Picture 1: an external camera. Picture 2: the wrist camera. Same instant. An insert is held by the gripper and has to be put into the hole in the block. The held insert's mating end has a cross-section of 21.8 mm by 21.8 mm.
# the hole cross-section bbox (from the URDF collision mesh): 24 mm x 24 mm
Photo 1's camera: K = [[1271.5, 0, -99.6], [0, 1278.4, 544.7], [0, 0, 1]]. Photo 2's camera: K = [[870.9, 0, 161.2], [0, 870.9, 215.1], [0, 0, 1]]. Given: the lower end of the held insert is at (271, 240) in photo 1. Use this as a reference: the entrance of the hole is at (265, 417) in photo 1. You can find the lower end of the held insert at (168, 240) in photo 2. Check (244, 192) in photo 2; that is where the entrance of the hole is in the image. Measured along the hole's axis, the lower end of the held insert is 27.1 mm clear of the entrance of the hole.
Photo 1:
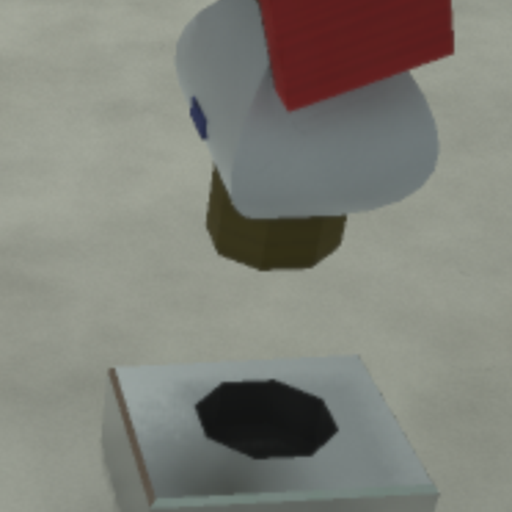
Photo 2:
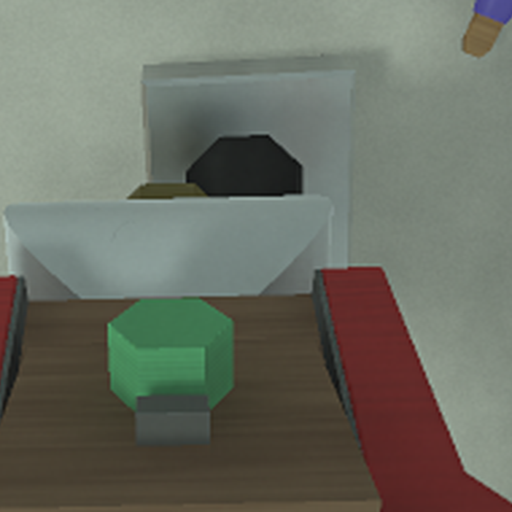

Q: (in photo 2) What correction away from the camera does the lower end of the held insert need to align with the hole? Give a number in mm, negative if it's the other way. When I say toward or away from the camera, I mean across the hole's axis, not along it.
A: 2

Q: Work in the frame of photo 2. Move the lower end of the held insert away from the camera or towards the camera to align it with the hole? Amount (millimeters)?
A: away, 2 mm

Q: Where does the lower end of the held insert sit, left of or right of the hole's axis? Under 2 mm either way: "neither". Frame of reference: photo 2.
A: left
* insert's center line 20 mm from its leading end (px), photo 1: (290, 131)
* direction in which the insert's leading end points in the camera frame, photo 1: [0.04, 0.75, 0.66]
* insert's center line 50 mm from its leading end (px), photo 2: (172, 391)
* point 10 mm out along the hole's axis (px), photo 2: (248, 208)
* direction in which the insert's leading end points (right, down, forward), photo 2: [0.00, -0.34, 0.94]
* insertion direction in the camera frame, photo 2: [0.01, -0.34, 0.94]
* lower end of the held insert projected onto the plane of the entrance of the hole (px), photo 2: (168, 192)
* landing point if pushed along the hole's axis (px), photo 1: (248, 370)
